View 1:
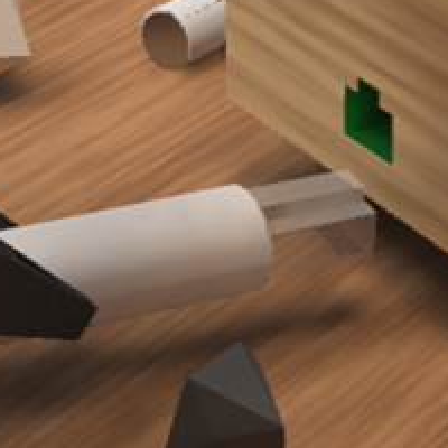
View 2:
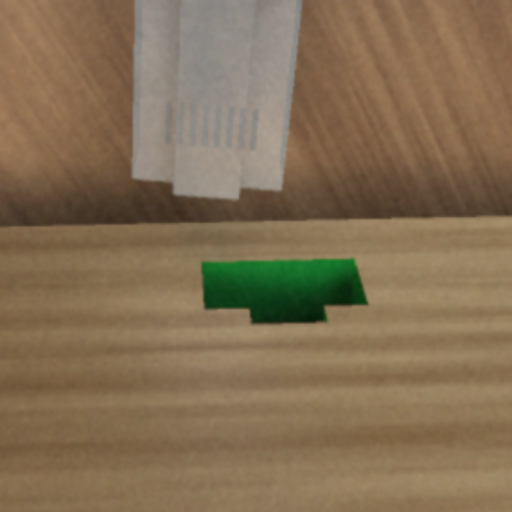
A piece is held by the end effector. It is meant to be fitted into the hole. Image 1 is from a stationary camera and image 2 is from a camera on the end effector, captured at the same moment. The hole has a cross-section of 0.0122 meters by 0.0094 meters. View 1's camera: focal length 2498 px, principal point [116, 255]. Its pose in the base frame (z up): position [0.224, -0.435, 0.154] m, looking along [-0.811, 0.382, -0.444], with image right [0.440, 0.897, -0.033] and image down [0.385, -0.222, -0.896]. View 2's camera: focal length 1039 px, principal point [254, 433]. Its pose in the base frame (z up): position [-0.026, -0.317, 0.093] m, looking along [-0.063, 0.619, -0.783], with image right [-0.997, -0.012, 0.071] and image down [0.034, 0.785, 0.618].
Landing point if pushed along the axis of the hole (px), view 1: [388, 206]
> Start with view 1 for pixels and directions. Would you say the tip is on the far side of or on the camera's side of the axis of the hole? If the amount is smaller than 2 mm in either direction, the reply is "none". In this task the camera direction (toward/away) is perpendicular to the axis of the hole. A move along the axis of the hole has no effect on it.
none
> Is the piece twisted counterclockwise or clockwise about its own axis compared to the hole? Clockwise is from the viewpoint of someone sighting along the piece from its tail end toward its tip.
Clockwise
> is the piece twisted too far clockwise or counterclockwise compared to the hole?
clockwise
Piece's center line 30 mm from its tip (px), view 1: [142, 259]
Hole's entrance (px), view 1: [368, 124]
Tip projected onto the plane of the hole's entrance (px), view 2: [209, 225]
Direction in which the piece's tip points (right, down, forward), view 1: [0.93, -0.19, 0.32]
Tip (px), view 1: [355, 214]
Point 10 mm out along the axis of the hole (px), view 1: [301, 140]
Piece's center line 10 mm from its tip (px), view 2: [216, 42]
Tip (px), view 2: [208, 169]
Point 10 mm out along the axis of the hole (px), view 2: [286, 158]
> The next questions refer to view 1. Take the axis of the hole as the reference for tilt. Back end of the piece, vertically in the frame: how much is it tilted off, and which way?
2.1°, up
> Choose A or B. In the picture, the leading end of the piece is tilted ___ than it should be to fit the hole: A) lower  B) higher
A
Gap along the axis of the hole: 5.0 mm
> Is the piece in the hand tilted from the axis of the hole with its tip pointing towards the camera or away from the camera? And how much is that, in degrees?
Towards, 3.7°
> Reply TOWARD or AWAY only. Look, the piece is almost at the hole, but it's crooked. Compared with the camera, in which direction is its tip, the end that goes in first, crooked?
TOWARD
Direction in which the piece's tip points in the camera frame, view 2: [-0.09, 0.78, 0.61]
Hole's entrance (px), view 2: [282, 282]
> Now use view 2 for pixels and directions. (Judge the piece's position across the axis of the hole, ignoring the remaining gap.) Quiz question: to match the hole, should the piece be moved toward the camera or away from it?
Toward it
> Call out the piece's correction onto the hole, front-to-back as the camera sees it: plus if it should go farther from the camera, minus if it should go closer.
-9.3 mm
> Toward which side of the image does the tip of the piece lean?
Left
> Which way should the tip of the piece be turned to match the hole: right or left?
Right
